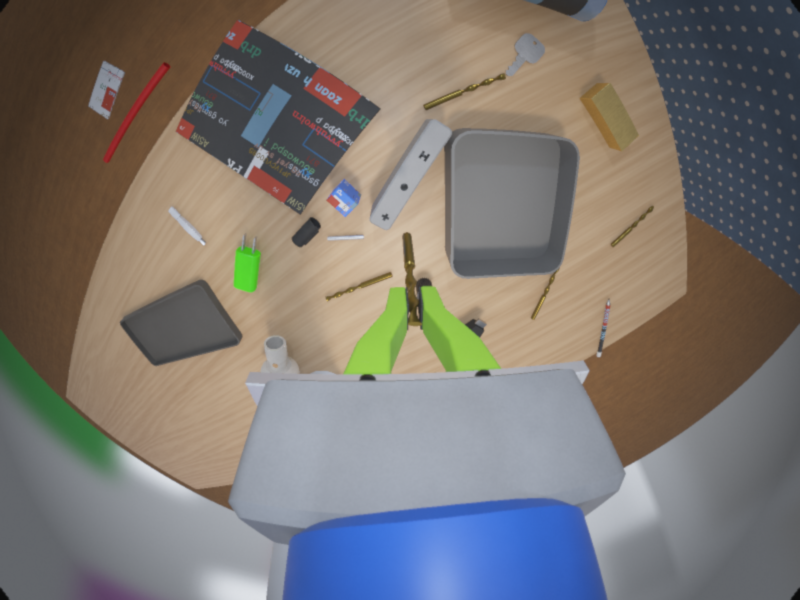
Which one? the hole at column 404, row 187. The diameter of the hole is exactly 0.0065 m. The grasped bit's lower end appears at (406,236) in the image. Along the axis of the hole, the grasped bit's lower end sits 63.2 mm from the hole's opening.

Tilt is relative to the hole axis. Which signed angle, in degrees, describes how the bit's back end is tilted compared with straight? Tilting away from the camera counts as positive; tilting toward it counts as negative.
+5°
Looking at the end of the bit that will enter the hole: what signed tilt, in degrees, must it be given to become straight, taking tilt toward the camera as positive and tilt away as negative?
-5°
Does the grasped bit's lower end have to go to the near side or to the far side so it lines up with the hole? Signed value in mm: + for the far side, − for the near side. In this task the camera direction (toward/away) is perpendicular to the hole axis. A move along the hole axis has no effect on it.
-16.7
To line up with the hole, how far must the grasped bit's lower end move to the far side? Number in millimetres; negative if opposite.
-16.7
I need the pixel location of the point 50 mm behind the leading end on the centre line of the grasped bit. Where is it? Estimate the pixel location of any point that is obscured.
(411,282)
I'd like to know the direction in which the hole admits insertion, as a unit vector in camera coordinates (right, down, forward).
[-0.03, -0.57, 0.82]
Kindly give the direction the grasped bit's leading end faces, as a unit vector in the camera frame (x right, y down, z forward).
[-0.03, -0.64, 0.77]
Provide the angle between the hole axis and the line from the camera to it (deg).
14 deg
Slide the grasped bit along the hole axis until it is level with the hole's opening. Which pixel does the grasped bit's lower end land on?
(403,206)
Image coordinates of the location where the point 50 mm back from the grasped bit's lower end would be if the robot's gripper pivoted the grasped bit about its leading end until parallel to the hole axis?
(411,274)
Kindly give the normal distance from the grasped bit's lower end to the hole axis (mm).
17.0 mm
